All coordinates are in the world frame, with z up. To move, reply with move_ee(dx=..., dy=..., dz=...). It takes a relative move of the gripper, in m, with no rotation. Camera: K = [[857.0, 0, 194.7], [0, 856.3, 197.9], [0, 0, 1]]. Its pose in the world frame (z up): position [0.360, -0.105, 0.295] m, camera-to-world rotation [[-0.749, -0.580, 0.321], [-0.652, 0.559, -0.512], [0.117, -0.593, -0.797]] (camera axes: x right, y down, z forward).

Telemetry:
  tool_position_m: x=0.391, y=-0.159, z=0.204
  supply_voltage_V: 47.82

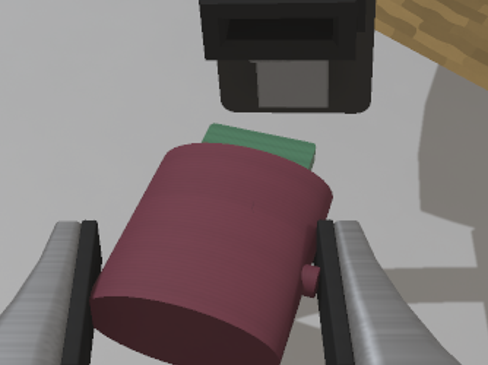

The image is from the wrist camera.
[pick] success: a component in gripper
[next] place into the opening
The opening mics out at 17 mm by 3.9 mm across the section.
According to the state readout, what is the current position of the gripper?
x=0.391, y=-0.159, z=0.204
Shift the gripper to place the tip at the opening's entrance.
move_ee(dx=0.011, dy=-0.017, dz=0.003)
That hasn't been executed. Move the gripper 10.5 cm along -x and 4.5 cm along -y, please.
move_ee(dx=-0.105, dy=-0.045, dz=0.000)
